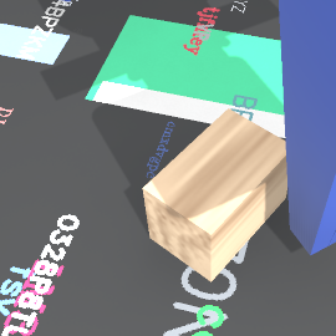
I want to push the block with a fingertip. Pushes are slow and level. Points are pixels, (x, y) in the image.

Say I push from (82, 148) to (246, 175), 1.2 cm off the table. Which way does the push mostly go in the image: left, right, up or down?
right

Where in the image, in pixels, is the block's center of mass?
(220, 193)

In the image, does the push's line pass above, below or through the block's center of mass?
Above it

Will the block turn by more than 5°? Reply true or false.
true
